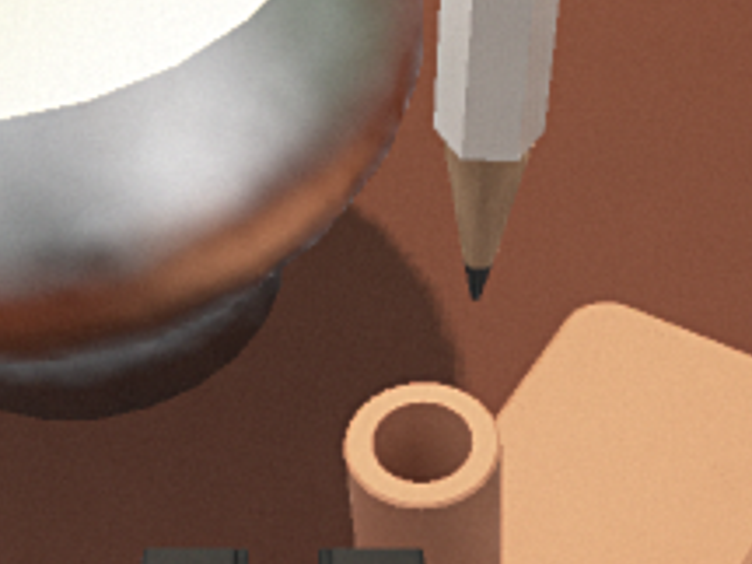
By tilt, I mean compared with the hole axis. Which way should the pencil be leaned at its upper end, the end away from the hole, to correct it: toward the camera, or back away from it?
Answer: Toward the camera
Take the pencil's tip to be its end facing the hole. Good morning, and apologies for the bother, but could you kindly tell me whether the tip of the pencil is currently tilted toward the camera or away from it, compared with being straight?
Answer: Toward
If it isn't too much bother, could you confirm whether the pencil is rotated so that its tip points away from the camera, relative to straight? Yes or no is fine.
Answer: No
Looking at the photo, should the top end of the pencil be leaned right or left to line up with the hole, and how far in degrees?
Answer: Left, 4°
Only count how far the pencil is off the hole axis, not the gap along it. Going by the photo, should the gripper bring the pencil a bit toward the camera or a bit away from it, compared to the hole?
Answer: A bit away from the camera, 1.6 mm.
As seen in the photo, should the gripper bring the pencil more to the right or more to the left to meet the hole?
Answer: It should bring it more to the left.
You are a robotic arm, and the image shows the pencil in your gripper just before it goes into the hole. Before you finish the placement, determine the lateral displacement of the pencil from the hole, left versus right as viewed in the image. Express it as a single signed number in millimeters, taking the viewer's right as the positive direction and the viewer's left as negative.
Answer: +5.4 mm
